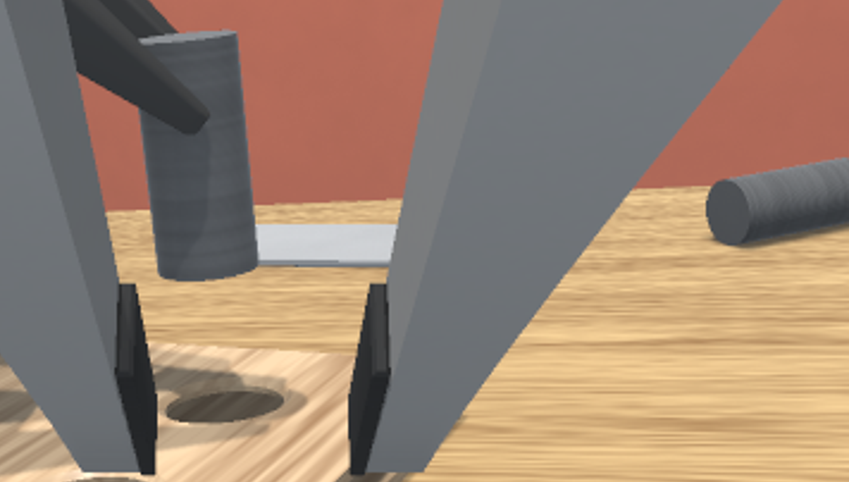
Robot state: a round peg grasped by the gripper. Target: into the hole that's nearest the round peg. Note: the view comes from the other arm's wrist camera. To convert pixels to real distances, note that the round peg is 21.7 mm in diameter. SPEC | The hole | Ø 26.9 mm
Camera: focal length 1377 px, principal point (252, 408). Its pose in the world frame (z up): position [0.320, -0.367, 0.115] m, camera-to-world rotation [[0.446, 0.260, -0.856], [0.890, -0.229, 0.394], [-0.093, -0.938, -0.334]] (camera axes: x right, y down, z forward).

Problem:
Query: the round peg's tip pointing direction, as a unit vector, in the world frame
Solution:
[0.00, 0.00, -1.00]
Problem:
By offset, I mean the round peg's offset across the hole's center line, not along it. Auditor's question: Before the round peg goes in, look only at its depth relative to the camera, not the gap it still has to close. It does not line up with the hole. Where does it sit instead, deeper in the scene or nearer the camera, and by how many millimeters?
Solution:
Nearer the camera, 6.3 mm
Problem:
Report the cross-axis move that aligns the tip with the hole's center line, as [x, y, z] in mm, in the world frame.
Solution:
[-5.7, 2.7, 0.0]
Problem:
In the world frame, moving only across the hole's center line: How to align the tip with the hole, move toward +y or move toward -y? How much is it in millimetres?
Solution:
+y, 2.7 mm
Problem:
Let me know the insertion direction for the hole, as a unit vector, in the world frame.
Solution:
[0.00, 0.00, -1.00]
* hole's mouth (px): (223, 399)
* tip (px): (208, 268)
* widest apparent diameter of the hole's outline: 119 px
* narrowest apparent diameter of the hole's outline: 39 px
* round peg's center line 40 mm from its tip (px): (188, 77)
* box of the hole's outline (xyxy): [164, 379, 283, 420]
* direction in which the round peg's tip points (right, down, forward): [0.09, 0.94, 0.33]
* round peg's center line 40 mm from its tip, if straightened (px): (188, 77)
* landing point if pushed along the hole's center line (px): (223, 408)
